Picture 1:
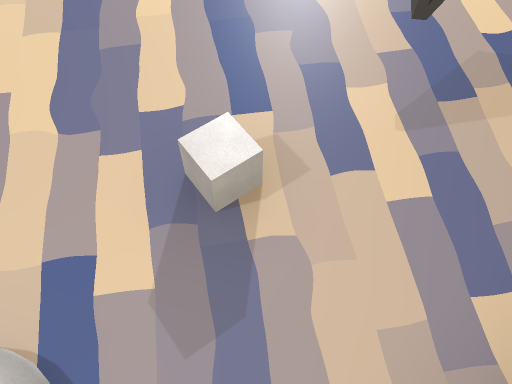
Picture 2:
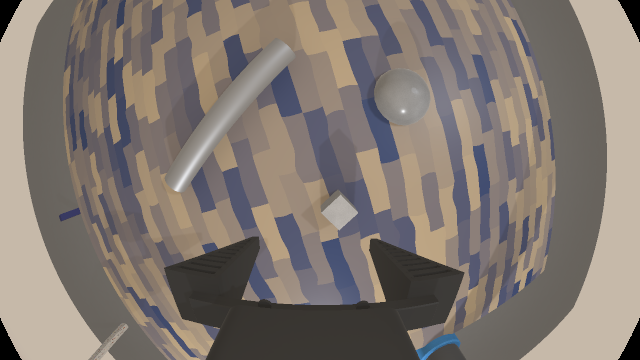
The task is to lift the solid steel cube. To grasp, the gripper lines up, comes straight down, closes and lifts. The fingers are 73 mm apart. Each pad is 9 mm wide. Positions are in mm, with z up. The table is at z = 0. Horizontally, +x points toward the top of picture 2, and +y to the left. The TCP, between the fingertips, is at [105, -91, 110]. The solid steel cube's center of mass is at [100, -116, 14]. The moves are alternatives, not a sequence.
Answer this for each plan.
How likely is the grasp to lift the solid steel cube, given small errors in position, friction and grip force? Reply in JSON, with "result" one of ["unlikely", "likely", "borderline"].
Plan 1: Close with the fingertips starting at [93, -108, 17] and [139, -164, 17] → {"result": "unlikely"}
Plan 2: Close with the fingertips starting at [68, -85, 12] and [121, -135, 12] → {"result": "likely"}
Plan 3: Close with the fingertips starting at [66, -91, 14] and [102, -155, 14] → {"result": "borderline"}
